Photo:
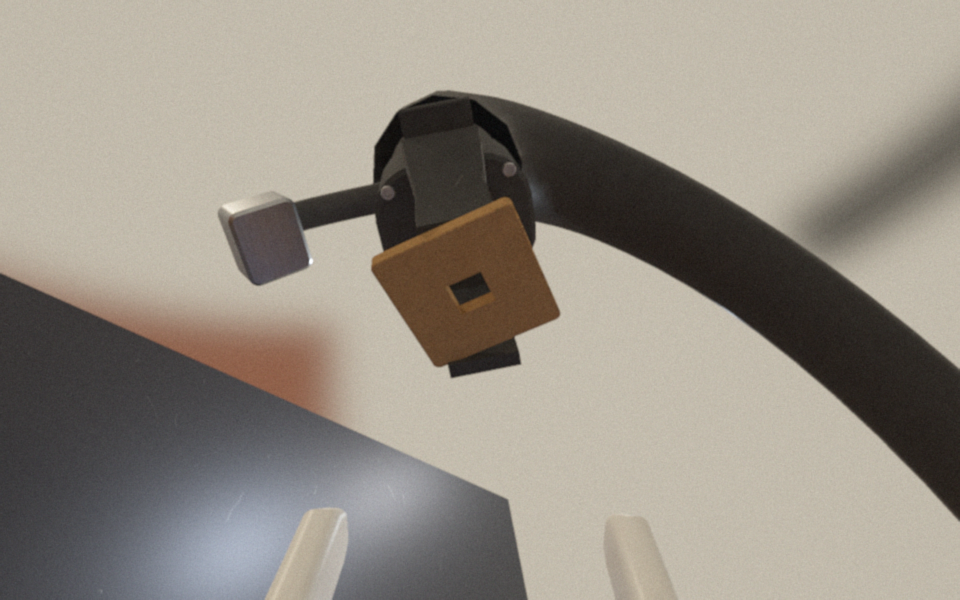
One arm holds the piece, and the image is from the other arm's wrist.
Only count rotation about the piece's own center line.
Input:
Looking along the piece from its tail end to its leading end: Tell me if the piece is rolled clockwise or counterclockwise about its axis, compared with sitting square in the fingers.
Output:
Clockwise

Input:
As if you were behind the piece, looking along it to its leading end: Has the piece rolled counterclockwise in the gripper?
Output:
No

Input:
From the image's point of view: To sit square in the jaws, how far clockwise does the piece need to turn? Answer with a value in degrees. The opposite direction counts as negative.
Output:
15
